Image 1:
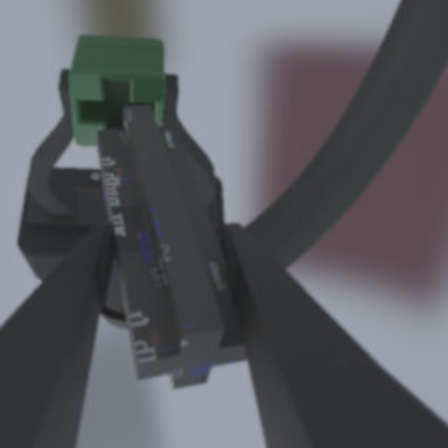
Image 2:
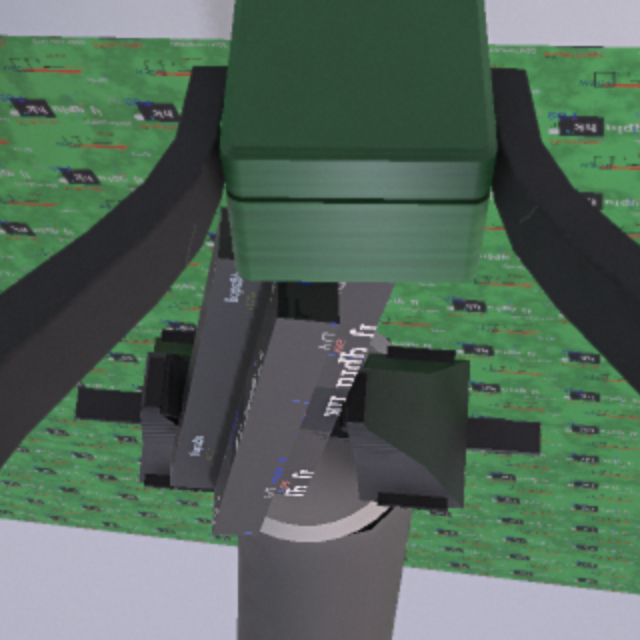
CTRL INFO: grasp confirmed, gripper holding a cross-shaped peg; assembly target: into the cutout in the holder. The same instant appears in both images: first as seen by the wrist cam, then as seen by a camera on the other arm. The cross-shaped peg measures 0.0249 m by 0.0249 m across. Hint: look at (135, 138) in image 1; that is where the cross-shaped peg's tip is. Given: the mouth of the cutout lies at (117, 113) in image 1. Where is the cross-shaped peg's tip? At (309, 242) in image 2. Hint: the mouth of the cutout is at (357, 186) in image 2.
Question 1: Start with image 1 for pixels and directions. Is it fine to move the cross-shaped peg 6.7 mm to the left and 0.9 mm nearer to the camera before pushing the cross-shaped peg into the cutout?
No. Tilt the cross-shaped peg's tail end 11.4 deg to the left, pivoting on its tip. Then make that move, and push it straight in.

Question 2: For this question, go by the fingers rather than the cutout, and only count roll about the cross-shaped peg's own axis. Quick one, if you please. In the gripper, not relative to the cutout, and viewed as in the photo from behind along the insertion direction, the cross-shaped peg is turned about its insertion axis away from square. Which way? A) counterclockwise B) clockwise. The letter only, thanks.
B

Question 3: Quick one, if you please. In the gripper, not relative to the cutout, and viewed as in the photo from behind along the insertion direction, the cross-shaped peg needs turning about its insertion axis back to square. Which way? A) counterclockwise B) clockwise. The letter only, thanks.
A

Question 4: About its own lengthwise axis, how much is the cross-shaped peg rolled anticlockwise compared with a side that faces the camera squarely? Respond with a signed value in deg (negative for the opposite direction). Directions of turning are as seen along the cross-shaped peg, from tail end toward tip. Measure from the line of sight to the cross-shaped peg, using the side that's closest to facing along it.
-13.9
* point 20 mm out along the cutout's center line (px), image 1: (113, 152)
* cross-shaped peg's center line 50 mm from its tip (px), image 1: (169, 261)
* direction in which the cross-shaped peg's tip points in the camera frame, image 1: [-0.22, -0.70, 0.68]
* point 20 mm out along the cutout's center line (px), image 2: (356, 271)
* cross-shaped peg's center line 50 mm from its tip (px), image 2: (258, 405)
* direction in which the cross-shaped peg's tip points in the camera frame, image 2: [0.19, -0.62, -0.76]
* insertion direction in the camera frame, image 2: [-0.01, -0.64, -0.77]
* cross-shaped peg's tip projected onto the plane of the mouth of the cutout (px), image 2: (307, 193)
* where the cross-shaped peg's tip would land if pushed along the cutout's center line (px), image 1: (137, 117)
